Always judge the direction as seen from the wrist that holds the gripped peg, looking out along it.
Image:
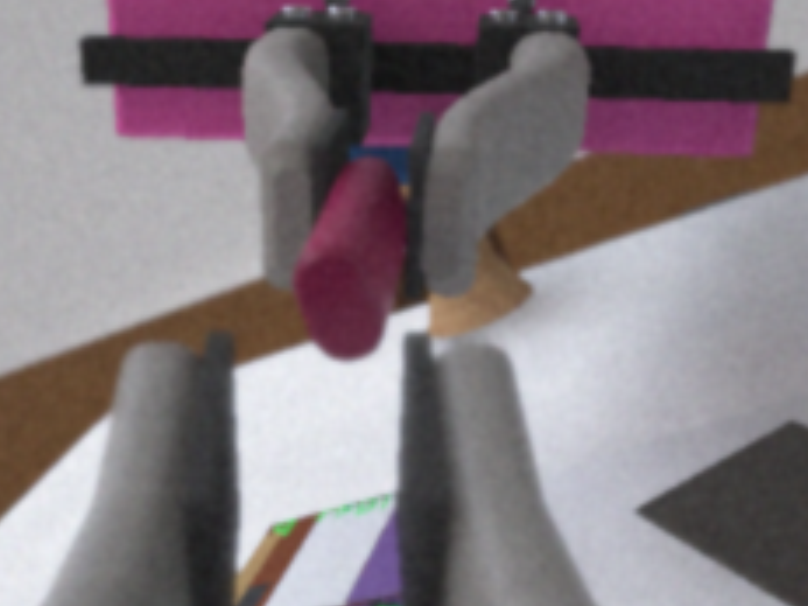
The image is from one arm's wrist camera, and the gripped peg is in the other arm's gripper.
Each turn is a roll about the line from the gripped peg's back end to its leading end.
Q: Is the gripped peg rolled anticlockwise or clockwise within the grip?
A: Clockwise
